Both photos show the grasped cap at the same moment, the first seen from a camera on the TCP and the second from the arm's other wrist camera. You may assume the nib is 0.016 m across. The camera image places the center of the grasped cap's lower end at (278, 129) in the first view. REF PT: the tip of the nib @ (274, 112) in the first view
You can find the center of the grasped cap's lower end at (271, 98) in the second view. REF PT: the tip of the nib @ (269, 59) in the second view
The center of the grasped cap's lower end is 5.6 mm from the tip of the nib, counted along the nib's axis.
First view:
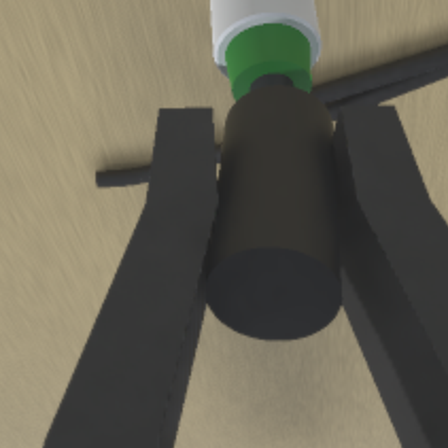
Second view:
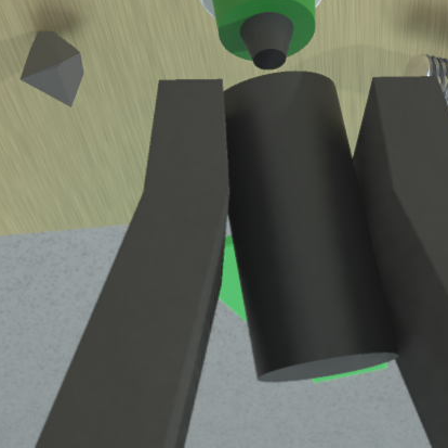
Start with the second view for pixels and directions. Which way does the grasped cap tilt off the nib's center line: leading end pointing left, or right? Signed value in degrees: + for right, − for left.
-6
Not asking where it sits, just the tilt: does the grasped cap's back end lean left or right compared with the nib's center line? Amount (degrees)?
6° right
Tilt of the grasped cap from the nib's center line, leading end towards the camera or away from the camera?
towards
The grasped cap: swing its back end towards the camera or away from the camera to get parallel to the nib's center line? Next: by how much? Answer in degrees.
15° towards
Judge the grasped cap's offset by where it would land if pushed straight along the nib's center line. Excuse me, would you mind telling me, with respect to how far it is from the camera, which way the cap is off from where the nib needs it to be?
Too far from the camera
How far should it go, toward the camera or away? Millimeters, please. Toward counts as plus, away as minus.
+2.0 mm
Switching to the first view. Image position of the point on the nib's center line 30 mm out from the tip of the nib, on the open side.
(292, 260)
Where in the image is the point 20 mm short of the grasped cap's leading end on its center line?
(275, 206)
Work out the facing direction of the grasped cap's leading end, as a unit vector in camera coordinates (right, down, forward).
[0.14, -0.60, 0.79]
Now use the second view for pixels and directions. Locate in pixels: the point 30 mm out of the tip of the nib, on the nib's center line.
(286, 240)
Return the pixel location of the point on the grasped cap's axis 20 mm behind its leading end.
(299, 232)
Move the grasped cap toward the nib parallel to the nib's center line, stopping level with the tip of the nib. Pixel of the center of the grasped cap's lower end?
(268, 68)
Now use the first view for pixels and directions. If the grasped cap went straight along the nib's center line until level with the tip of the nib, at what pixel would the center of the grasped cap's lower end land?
(275, 104)
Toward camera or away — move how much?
2.0 mm away from the camera.
